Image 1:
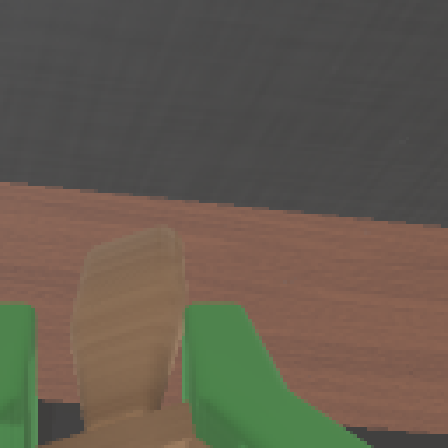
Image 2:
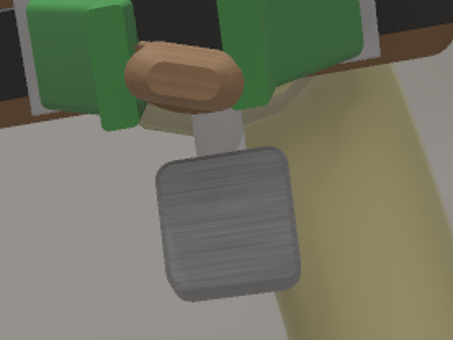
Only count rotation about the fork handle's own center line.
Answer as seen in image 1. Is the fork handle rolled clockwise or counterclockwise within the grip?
Counterclockwise
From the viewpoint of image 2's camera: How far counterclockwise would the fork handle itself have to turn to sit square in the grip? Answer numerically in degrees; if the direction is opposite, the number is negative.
19
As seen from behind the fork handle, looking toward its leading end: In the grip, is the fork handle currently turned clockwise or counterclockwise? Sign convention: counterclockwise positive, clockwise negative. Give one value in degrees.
19
